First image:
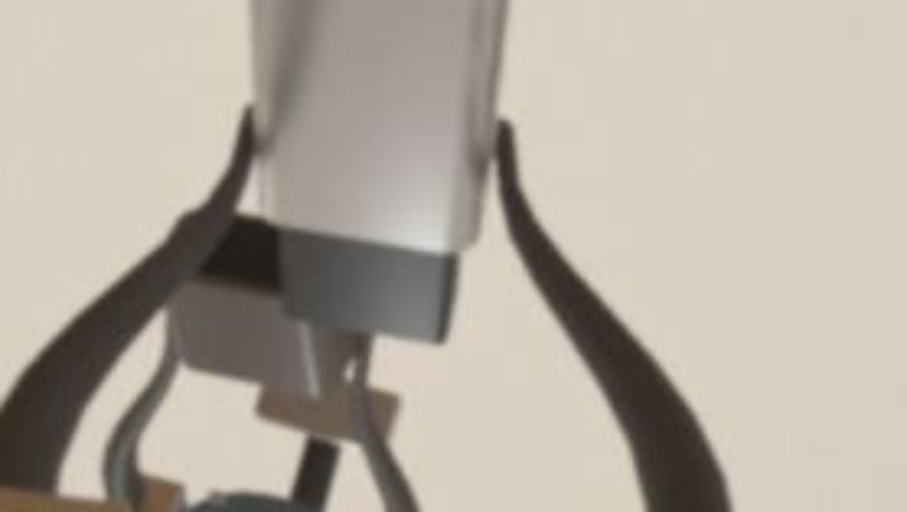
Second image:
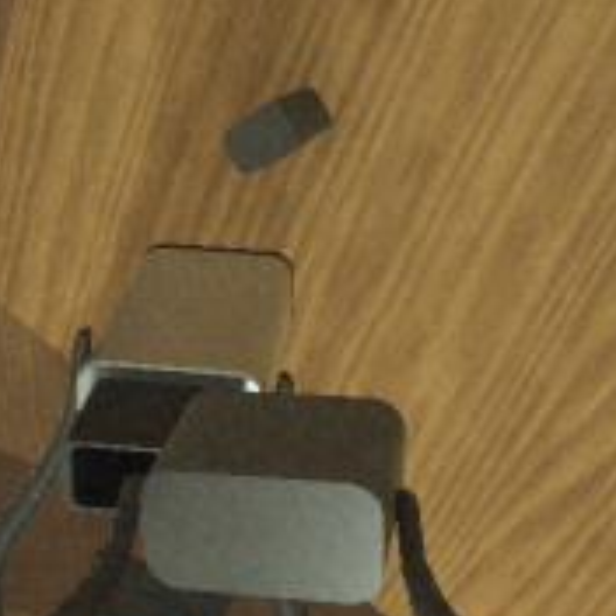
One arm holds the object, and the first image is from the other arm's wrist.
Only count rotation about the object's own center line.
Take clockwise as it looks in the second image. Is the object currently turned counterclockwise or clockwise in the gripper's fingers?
Counterclockwise
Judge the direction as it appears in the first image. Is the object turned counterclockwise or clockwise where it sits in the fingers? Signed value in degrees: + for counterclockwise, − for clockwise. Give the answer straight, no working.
-5
